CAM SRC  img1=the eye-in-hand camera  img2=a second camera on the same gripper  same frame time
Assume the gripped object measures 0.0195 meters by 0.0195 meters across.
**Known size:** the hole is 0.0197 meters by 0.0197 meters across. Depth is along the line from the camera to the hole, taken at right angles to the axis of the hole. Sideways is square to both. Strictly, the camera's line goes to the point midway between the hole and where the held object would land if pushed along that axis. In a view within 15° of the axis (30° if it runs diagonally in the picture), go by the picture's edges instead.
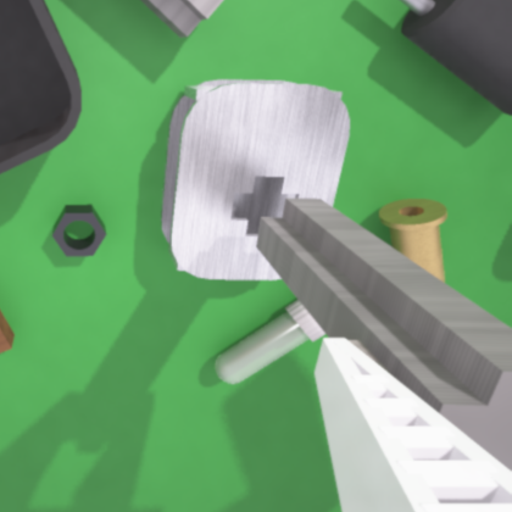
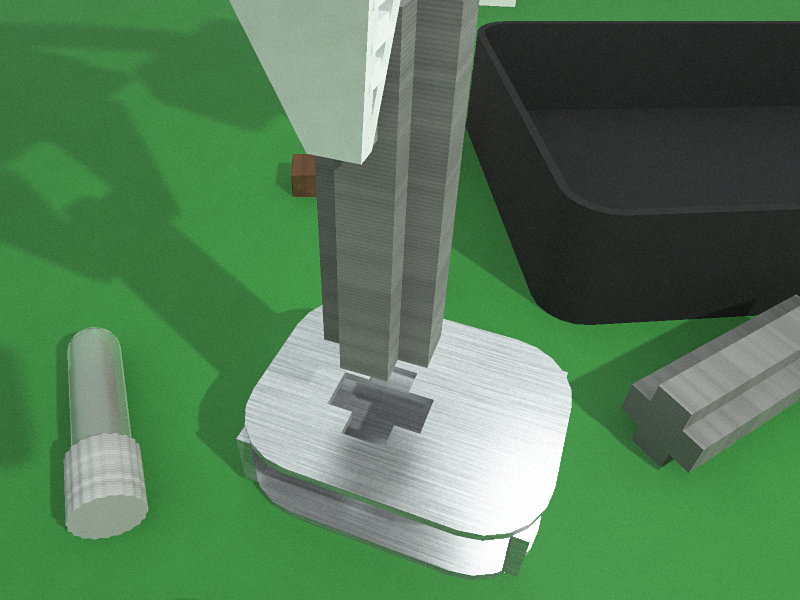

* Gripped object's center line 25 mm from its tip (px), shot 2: [386, 222]
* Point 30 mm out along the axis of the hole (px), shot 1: [318, 251]
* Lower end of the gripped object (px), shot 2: [383, 337]
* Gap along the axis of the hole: 19 mm
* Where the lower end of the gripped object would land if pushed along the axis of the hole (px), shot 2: [380, 401]

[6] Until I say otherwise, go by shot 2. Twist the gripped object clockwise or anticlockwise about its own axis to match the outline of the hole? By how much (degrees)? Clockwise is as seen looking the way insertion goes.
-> 1° clockwise

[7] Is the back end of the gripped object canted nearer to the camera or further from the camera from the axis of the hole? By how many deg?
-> 2° further

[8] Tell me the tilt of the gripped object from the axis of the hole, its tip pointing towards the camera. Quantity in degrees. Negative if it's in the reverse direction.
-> 2
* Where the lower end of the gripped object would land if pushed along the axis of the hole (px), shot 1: [264, 207]
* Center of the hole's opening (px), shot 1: [264, 207]
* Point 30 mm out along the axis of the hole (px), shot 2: [384, 292]
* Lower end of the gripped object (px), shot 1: [295, 232]
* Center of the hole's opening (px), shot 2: [381, 401]
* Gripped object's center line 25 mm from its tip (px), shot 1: [351, 284]

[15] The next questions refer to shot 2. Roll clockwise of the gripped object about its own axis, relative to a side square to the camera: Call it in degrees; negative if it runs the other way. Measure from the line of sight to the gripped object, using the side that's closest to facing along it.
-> 19
